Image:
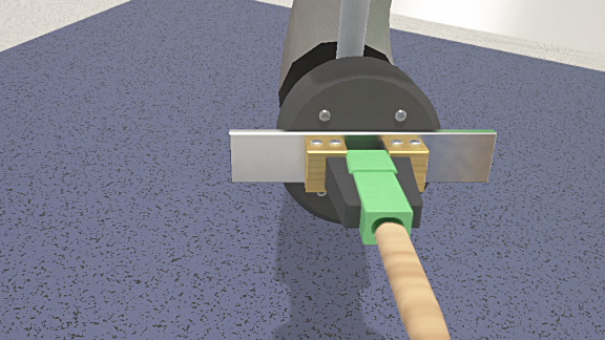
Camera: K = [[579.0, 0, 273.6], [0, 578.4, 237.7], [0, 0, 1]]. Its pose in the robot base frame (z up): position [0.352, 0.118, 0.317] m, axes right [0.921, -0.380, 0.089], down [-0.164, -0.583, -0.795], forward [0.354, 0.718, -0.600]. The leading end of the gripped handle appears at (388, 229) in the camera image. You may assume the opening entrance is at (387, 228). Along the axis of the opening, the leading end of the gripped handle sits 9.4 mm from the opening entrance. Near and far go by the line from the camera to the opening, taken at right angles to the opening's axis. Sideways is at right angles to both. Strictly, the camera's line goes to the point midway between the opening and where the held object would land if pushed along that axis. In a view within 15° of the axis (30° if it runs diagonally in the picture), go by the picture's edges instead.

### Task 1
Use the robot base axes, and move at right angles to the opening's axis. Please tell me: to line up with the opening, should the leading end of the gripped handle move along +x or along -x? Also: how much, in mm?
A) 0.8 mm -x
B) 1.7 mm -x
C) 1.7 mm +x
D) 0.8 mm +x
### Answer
C

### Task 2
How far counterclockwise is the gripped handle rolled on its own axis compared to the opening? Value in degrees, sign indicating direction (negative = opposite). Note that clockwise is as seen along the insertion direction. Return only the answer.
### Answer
0

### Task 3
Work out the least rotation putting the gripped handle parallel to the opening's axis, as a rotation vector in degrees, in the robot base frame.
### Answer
[0, 0, 0]

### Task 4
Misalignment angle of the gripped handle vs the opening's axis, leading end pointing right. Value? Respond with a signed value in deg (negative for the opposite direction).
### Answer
0

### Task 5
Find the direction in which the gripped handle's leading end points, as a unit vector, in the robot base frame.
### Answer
[0.39, 0.91, -0.15]

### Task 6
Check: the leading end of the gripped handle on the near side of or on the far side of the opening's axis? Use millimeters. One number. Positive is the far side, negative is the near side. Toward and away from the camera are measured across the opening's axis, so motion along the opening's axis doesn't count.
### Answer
-4.9

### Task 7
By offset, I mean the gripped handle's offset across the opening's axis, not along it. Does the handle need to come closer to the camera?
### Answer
No.
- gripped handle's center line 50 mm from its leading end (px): (422, 319)
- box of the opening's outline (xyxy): [371, 217, 404, 239]
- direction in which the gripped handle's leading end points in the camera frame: [0.00, -0.47, 0.88]
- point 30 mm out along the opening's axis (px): (404, 273)
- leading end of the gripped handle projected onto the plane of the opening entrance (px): (383, 216)
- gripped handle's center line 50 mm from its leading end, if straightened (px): (422, 318)
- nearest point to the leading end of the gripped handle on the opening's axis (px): (392, 241)
